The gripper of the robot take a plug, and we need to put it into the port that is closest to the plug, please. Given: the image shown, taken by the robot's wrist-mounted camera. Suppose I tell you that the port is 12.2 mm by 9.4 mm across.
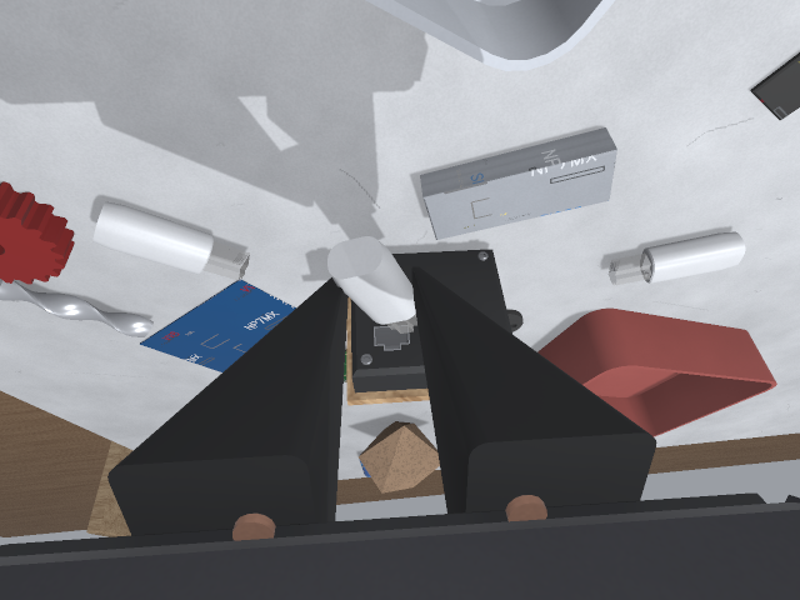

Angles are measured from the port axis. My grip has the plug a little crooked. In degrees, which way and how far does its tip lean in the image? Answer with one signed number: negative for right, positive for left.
-17°

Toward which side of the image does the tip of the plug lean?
Right

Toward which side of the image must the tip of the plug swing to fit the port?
Left

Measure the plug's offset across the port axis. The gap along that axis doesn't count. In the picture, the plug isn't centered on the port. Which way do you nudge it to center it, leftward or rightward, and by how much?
Leftward, 5 mm

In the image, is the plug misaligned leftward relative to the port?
No

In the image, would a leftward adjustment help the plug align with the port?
Yes

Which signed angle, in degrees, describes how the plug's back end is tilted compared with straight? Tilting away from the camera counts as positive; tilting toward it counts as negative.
-12°

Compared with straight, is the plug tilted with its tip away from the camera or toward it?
It's tilted with its tip away from the camera.

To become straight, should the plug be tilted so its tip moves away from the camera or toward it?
It should be tilted so its tip moves toward the camera.

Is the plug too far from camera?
Yes

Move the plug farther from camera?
No

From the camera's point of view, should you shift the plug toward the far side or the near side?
The near side
